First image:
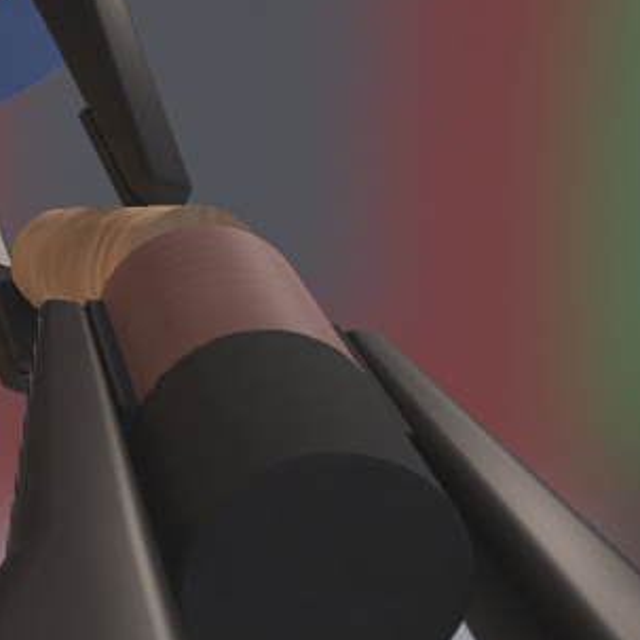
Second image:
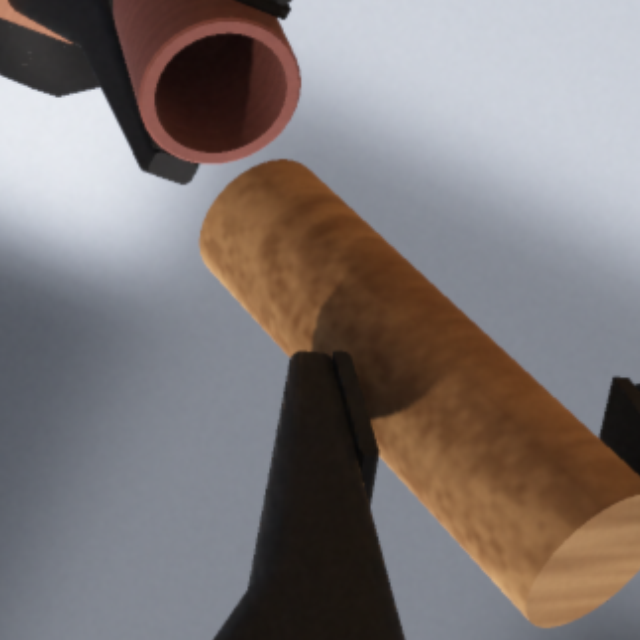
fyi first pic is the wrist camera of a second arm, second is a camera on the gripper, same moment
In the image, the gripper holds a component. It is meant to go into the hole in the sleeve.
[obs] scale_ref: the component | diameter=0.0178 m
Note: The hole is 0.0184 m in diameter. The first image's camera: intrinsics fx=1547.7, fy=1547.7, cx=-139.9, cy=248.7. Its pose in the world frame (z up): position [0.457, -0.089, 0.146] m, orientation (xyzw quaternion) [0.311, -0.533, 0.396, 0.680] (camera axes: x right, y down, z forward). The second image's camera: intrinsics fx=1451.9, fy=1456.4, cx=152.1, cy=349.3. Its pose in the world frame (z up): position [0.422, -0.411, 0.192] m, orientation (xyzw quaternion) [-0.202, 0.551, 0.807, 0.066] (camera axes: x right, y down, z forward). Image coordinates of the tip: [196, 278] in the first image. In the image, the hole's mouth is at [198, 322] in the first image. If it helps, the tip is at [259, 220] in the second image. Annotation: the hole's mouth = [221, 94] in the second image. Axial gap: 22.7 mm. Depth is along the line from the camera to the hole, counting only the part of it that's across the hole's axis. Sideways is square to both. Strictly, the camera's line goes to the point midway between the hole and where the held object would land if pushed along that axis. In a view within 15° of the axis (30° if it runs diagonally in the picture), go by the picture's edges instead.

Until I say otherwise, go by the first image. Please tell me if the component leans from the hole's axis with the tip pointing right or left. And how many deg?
16 degrees right
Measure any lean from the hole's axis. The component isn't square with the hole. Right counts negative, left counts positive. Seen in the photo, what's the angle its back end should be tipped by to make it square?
-16°
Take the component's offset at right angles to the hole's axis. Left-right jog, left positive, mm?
1.9 mm
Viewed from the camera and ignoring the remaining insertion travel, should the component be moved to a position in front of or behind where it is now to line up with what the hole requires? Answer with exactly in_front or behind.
in_front
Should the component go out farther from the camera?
No
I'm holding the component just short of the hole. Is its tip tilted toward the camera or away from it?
Toward the camera.
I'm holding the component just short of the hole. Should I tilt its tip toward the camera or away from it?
Away from the camera.
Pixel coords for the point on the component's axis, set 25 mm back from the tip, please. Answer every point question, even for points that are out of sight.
[134, 271]
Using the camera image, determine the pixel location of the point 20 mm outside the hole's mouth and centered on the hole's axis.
[167, 257]
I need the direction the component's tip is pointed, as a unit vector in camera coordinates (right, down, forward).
[0.12, 0.02, -0.99]
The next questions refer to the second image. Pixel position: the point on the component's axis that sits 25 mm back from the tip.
[374, 336]
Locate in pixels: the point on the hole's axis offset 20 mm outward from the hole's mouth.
[250, 173]
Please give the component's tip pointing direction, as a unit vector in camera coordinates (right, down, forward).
[-0.48, -0.59, 0.64]
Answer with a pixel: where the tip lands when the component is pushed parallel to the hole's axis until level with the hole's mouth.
[226, 128]
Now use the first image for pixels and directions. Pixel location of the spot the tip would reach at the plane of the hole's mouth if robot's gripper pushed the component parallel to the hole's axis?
[234, 354]
